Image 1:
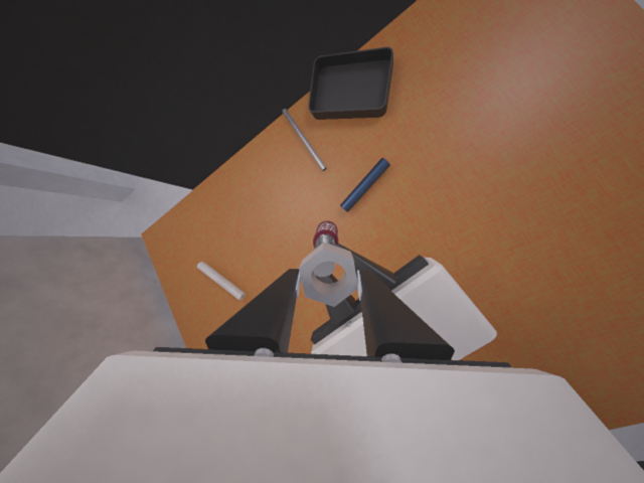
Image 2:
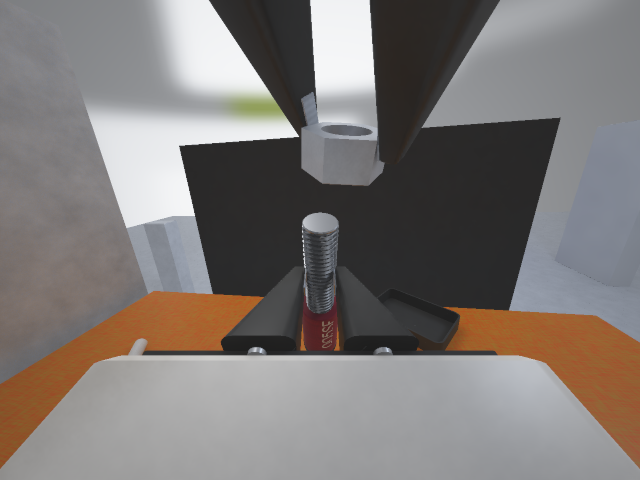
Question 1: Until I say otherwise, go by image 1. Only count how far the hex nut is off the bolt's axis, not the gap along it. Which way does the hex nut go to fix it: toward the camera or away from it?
Away from the camera, 7.3 mm.

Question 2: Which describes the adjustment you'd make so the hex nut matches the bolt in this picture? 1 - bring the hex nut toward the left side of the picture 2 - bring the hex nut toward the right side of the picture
1

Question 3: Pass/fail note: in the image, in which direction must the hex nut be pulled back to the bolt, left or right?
Left

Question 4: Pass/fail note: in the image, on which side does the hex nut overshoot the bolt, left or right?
Right

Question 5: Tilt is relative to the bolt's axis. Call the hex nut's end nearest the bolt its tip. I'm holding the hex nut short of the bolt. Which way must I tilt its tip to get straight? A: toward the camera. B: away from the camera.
A
